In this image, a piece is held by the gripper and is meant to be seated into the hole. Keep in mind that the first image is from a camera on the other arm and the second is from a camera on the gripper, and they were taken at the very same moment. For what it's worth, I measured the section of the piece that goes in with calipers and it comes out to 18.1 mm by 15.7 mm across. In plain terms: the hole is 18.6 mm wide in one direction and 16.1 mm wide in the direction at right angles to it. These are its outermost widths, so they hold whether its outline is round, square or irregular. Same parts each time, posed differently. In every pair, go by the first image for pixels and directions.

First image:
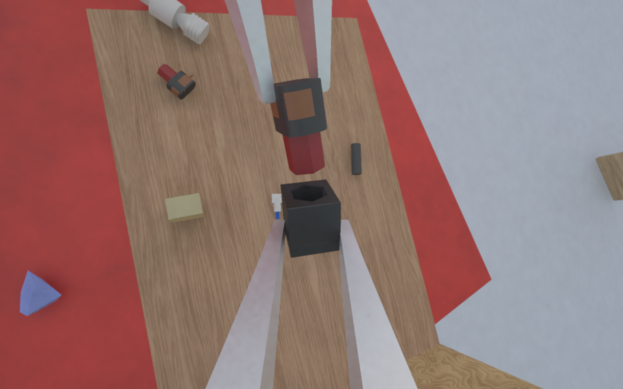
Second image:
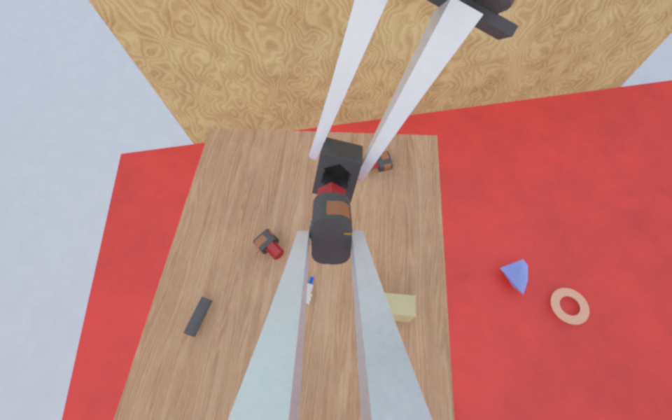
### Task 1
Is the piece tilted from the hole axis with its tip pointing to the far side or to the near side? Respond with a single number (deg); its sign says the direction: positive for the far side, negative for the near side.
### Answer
-2
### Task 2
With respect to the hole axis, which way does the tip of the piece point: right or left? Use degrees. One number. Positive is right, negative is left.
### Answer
+7
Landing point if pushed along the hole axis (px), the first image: (307, 187)
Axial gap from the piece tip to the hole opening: 10.1 mm

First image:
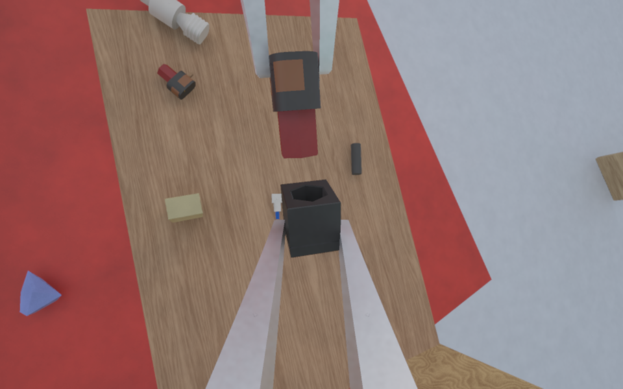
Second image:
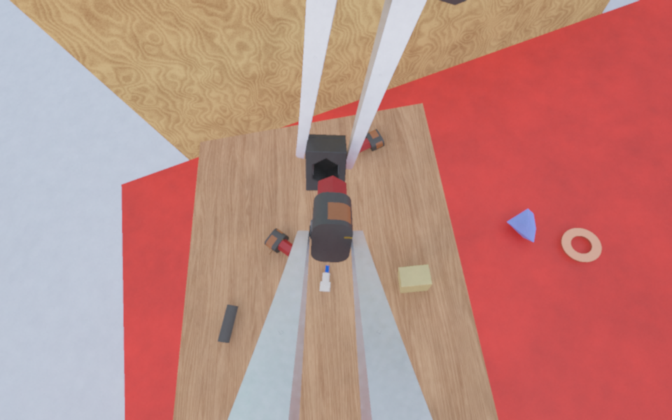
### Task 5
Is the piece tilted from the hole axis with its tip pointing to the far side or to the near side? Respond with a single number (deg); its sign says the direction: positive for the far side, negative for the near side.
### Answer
-11
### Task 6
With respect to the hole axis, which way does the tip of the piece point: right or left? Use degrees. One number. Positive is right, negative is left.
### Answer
+2
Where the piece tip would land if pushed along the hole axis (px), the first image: (301, 194)
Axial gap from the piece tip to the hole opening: 19.8 mm

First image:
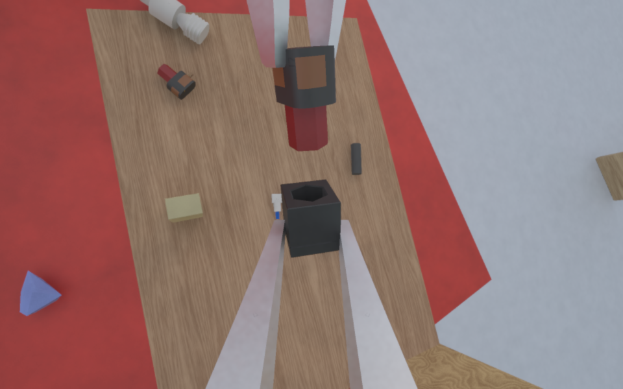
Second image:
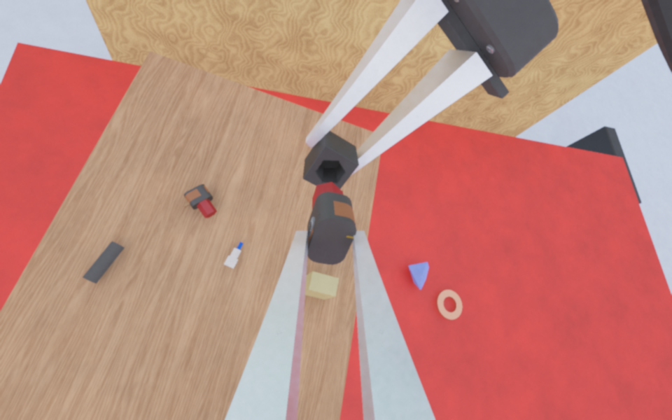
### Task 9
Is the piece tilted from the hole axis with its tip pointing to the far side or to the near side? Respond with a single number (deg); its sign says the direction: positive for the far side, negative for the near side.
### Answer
+1
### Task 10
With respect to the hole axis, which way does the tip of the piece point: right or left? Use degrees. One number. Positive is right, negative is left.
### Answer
+2
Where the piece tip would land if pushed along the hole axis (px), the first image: (310, 190)
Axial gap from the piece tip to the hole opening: 23.0 mm
